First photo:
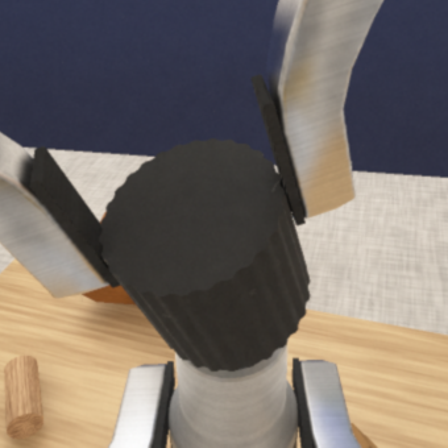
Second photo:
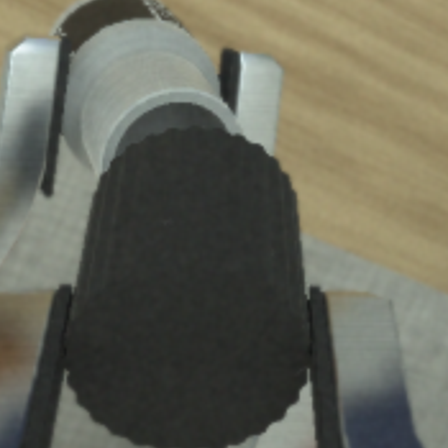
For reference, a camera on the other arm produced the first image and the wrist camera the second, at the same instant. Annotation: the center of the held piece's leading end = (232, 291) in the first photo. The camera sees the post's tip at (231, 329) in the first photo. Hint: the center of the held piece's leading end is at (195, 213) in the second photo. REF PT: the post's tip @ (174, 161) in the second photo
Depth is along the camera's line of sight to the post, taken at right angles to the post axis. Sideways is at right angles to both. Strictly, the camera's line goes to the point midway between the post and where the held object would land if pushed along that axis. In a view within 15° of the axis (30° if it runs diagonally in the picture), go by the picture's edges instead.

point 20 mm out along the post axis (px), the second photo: (214, 232)
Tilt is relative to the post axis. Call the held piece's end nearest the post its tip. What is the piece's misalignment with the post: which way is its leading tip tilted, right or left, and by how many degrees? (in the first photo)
Right, 13.7 degrees
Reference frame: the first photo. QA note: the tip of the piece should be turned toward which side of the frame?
Left
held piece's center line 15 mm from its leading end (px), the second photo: (190, 307)
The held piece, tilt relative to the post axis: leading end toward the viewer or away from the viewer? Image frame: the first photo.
away
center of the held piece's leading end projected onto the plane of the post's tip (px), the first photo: (233, 339)
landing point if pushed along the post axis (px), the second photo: (174, 176)
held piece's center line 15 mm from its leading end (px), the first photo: (205, 238)
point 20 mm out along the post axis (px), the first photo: (228, 238)
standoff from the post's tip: 11 mm
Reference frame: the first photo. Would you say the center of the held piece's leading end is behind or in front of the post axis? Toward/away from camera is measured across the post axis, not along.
in front
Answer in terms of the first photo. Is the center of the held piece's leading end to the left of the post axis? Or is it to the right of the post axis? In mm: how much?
0 mm
